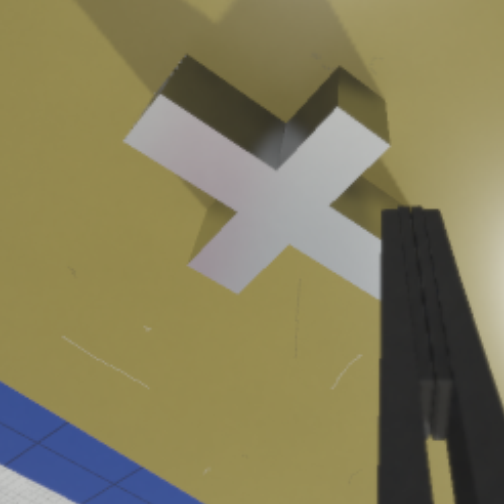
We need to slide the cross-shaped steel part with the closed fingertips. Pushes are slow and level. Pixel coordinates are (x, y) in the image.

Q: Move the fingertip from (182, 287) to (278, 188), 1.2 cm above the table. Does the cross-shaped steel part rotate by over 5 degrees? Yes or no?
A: No
